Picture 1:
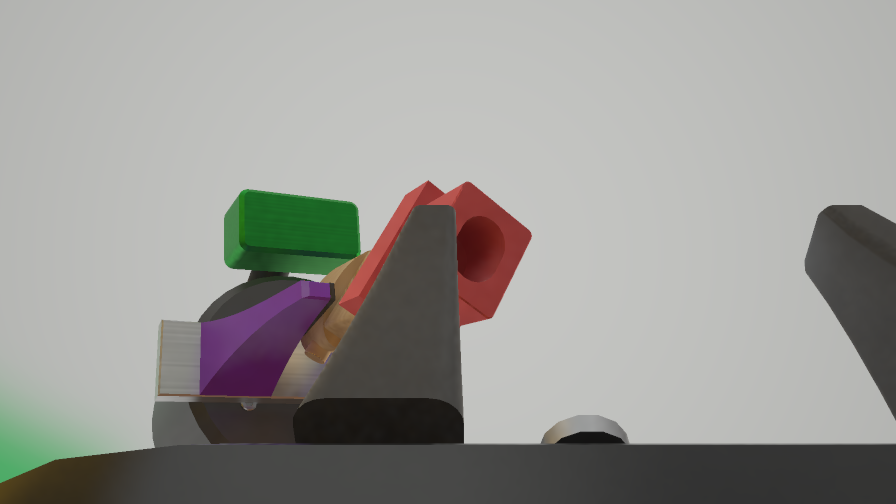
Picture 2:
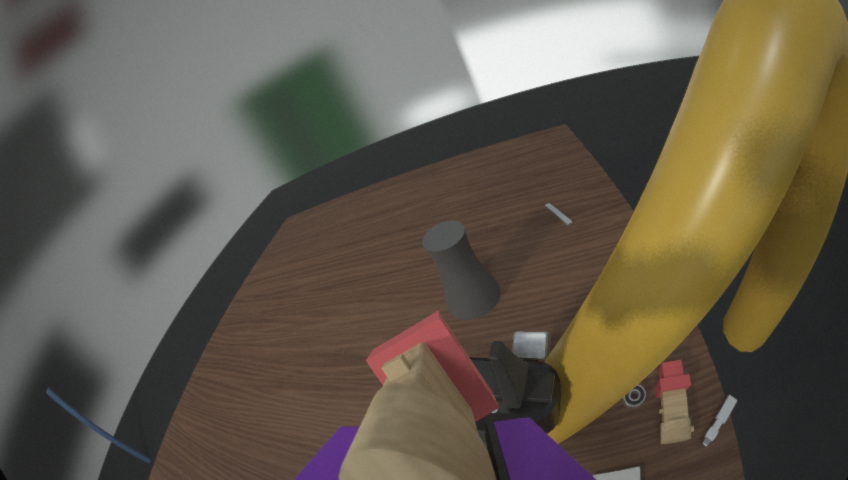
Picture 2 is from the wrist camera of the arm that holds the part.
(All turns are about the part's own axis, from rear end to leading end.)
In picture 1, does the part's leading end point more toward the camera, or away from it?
toward
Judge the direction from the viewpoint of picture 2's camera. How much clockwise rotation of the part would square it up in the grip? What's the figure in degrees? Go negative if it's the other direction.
30
